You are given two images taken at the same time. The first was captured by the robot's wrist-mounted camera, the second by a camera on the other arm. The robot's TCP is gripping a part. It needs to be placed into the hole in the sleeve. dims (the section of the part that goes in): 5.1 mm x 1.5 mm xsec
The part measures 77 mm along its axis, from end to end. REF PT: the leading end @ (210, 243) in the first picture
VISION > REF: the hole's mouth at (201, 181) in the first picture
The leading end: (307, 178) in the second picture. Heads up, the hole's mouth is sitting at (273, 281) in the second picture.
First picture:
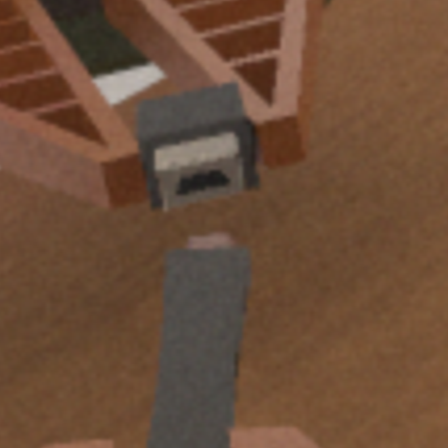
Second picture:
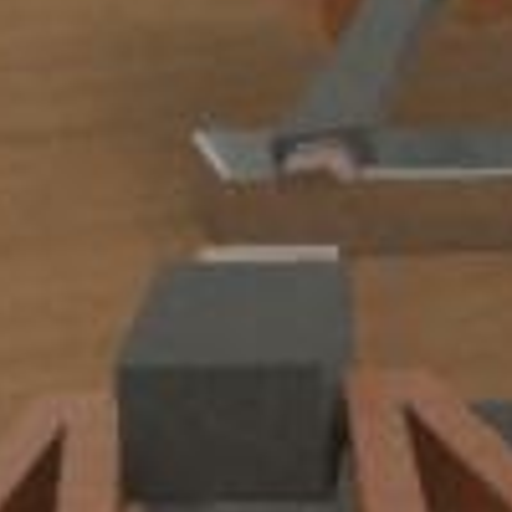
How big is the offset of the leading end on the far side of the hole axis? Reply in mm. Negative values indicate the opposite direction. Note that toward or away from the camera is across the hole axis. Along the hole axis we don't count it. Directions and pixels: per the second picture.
0.1
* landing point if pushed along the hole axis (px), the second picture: (273, 282)
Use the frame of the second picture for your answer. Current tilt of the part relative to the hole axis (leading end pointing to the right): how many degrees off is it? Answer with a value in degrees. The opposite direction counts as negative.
-3
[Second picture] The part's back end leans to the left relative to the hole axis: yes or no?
no
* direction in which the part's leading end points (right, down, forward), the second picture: [-0.18, 0.09, -0.98]
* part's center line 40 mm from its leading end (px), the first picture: (195, 404)
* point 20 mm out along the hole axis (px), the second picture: (306, 182)
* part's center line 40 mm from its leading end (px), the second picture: (387, 27)
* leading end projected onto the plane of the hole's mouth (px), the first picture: (201, 182)
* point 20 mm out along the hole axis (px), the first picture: (209, 239)
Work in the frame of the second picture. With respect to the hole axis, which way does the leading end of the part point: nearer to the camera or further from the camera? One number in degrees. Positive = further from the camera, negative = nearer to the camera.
2
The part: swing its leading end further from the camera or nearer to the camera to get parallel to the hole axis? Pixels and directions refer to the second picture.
nearer
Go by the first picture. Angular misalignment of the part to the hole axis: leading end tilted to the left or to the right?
right
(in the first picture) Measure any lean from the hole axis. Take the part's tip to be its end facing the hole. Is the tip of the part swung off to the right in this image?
Yes.
